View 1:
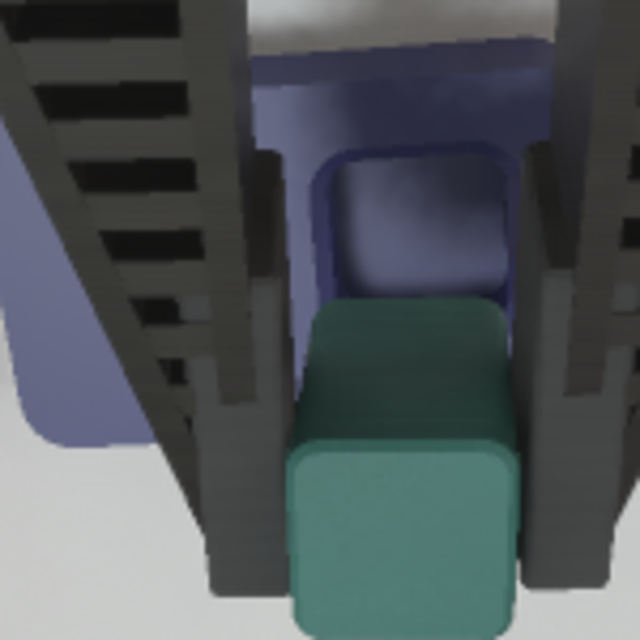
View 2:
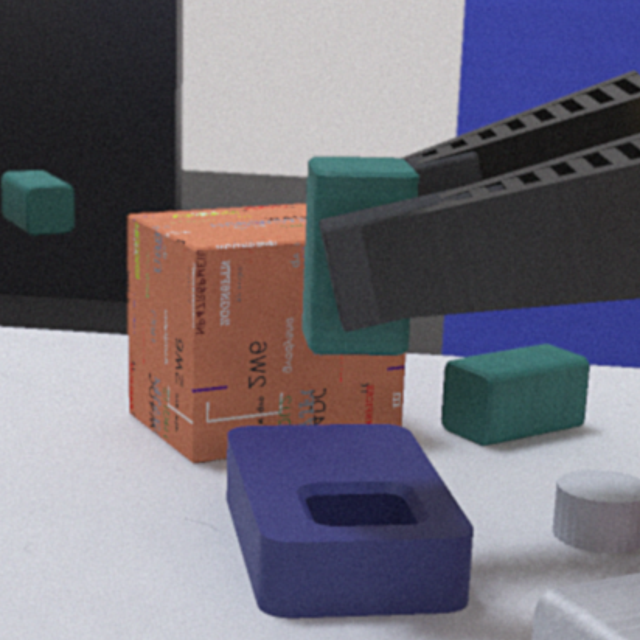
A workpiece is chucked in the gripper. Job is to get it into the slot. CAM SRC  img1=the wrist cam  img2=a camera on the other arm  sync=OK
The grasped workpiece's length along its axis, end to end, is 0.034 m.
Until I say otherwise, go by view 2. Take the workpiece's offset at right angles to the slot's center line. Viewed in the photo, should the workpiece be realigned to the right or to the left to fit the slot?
Right
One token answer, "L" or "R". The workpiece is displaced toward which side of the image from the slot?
L
